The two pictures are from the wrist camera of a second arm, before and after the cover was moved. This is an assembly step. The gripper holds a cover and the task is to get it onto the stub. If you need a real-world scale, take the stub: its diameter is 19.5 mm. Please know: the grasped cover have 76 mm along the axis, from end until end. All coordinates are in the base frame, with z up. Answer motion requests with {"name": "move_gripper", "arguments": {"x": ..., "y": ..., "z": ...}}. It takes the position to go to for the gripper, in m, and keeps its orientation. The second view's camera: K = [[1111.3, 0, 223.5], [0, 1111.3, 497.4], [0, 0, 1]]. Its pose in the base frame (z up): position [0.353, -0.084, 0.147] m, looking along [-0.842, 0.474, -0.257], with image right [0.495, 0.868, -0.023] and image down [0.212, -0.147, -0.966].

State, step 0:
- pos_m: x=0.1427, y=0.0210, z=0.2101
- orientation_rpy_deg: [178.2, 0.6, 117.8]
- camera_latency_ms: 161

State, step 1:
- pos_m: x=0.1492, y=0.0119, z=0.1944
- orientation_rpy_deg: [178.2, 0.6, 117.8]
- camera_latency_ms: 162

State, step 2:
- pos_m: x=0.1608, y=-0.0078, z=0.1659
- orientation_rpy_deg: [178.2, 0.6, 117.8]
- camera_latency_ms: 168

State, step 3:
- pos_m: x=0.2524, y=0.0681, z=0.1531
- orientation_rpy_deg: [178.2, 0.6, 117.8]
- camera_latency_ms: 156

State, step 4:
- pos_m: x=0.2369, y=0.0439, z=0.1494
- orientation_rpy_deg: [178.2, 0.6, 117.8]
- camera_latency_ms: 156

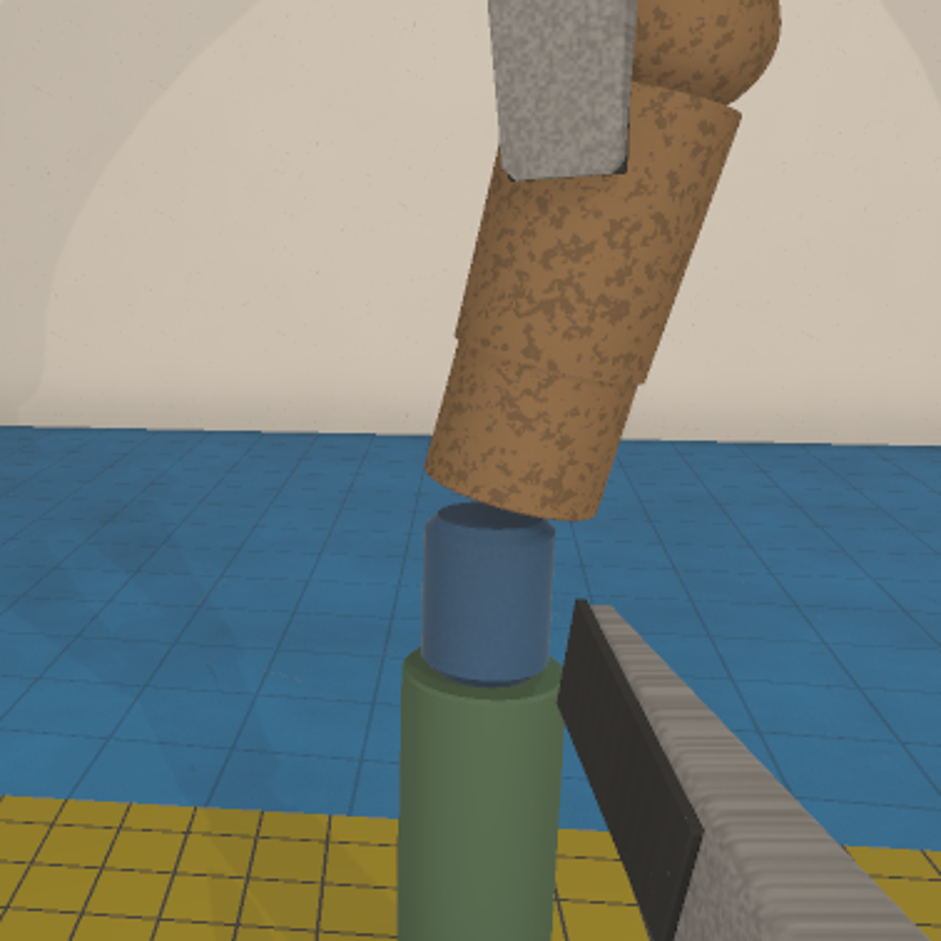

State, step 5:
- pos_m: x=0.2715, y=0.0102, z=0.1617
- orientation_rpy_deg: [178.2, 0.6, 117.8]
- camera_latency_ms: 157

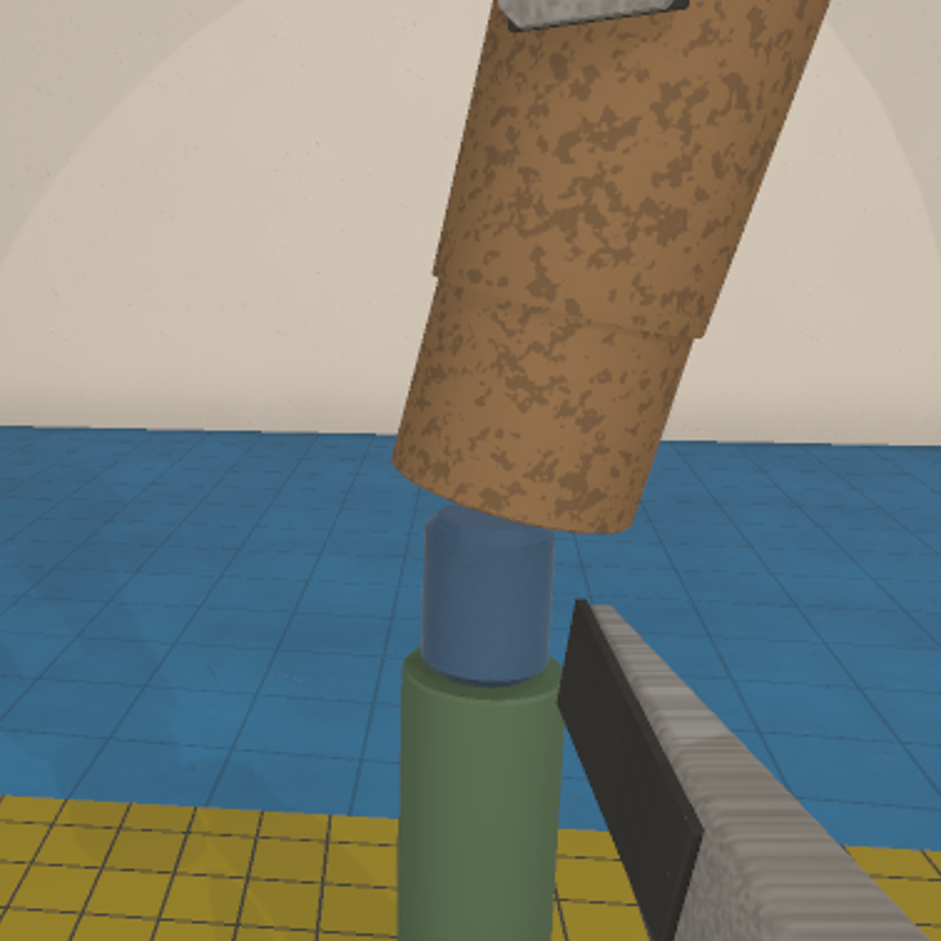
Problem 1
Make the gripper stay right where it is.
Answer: {"name": "move_gripper", "arguments": {"x": 0.2715, "y": 0.0102, "z": 0.1617}}
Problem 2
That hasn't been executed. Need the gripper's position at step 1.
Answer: x=0.1492, y=0.0119, z=0.1944
